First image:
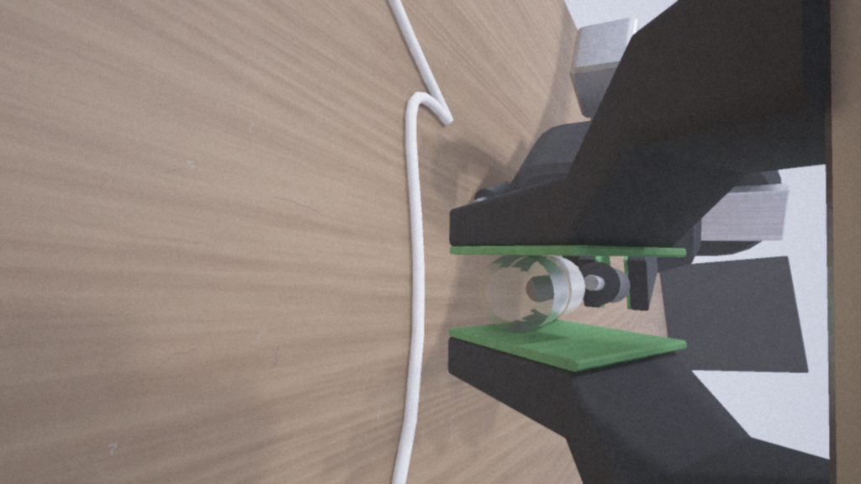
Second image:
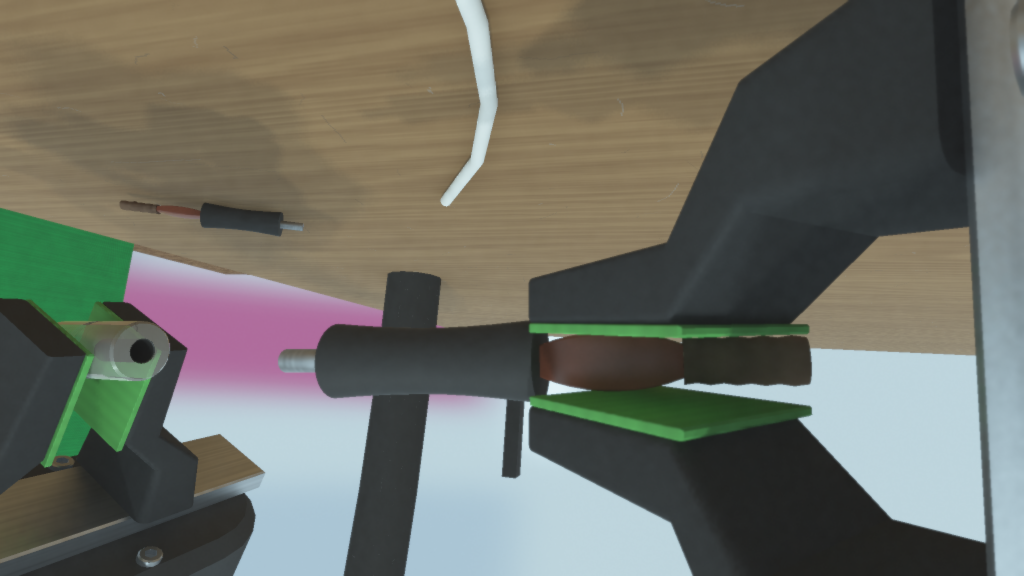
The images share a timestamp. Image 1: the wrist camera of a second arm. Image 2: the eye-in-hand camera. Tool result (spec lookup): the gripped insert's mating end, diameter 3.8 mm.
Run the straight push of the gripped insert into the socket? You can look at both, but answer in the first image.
No. Swing the gripped insert's rear end 3° up in the image, pivoting on its tip. Move the gripped insert 0.9 mm left and 0.5 mm up in the image. Then push it straight in.
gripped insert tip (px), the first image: [591, 282]
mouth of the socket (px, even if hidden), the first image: [554, 286]
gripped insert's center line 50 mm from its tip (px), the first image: [612, 285]
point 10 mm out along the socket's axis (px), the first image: [566, 284]
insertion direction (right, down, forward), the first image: [-0.50, -0.04, -0.87]
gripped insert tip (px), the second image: [285, 360]
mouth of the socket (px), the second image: [142, 351]
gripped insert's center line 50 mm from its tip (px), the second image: [586, 360]
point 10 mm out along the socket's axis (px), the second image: [181, 352]
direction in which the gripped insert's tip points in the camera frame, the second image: [-0.96, 0.04, 0.29]
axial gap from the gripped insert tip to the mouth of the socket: 33.4 mm
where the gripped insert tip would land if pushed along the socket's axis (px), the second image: [145, 355]
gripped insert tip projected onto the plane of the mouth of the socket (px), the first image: [558, 289]
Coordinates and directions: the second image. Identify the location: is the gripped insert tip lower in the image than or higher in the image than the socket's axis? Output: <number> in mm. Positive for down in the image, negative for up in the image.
0.9
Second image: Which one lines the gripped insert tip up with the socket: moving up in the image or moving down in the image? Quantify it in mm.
up, 0.9 mm
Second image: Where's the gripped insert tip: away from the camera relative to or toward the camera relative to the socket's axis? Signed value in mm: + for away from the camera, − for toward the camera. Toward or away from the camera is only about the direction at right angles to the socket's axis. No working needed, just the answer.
0.6
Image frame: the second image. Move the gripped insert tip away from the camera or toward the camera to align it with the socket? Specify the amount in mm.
toward, 0.6 mm
